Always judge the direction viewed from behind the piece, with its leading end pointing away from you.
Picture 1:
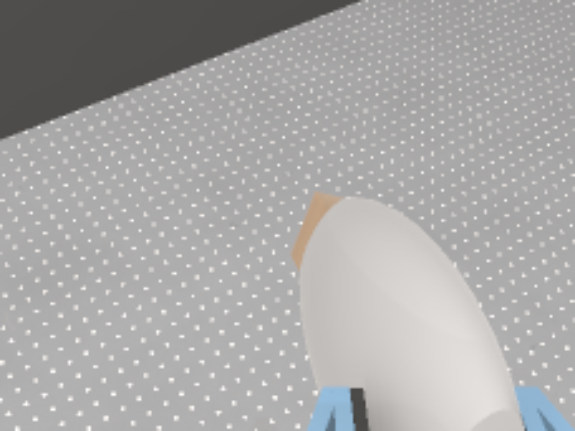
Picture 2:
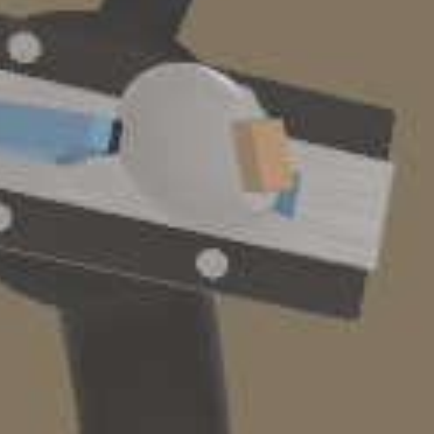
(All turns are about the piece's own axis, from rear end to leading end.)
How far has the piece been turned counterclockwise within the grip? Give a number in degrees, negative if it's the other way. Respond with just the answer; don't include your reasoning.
-21
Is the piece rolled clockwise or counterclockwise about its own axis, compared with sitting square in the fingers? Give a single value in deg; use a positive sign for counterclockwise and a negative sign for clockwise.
-21
